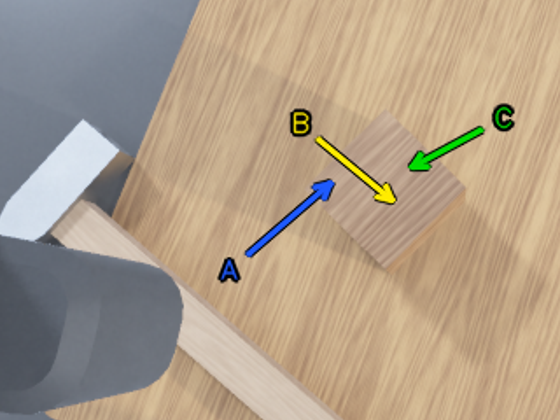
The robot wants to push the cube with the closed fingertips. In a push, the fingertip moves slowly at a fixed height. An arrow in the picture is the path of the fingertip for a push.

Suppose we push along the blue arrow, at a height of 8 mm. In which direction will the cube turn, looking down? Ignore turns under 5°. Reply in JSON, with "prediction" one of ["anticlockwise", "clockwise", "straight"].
{"prediction": "clockwise"}
